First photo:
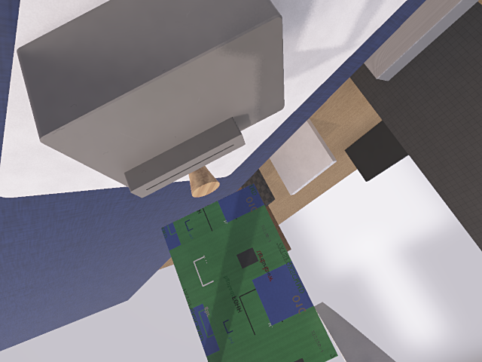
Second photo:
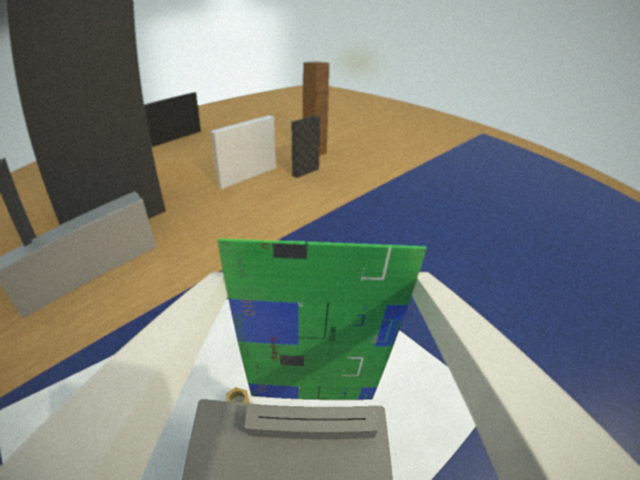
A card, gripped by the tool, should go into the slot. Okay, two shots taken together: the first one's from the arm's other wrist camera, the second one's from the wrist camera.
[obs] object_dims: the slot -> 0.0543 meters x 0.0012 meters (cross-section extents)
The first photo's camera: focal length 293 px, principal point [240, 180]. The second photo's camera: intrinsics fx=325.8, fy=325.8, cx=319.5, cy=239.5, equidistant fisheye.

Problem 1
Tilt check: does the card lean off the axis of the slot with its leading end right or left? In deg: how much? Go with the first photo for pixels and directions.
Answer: 2° right

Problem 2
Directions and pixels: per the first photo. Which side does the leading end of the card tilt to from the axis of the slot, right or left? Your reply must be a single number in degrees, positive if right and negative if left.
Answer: 2

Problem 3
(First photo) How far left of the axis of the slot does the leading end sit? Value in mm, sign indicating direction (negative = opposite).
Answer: 0.0
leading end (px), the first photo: [207, 205]
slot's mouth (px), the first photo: [190, 167]
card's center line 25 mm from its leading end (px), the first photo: [226, 250]
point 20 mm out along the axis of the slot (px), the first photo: [204, 198]
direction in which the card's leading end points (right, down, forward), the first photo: [-0.41, -0.86, 0.32]
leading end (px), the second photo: [312, 399]
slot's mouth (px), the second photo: [311, 419]
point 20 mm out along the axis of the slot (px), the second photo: [311, 403]
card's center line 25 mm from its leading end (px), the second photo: [314, 371]
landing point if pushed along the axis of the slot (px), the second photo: [311, 419]
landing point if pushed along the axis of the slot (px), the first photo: [190, 167]
